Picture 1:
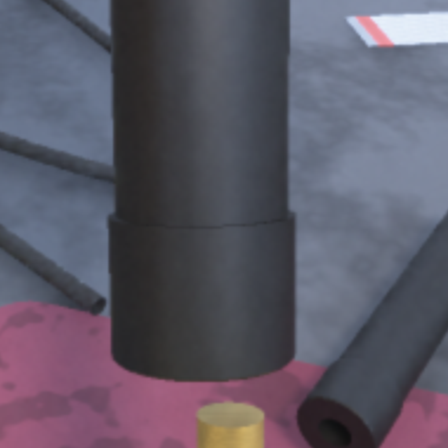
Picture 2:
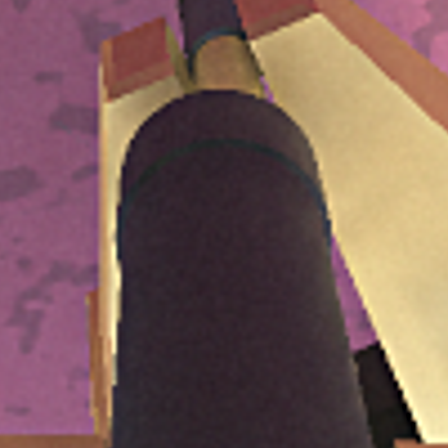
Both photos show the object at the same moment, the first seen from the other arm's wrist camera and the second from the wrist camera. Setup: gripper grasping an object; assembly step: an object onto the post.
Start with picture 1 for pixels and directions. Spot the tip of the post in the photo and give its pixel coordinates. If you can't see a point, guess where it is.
x=230, y=414
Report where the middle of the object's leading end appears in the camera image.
x=203, y=355
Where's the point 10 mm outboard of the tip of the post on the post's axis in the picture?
x=231, y=307
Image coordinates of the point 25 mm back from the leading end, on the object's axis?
x=199, y=65
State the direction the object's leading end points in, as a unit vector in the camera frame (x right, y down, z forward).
[0.02, 0.99, 0.16]
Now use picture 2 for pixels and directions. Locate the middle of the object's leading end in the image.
x=219, y=182
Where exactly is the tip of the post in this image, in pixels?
x=238, y=134
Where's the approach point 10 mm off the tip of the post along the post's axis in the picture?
x=246, y=178
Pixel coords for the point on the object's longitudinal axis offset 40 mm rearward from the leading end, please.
x=237, y=420
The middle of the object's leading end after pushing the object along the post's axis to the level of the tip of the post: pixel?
x=215, y=156
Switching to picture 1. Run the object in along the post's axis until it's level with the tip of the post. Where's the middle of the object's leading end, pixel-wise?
x=202, y=418
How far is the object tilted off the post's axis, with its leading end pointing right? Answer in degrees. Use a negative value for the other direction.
1
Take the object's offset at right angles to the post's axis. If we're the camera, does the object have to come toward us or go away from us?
away from us
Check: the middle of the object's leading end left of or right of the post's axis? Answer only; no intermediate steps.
left
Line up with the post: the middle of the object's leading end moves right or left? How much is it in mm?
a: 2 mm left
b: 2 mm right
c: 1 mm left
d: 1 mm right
b
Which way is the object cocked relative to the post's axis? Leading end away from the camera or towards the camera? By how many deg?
towards, 2 degrees
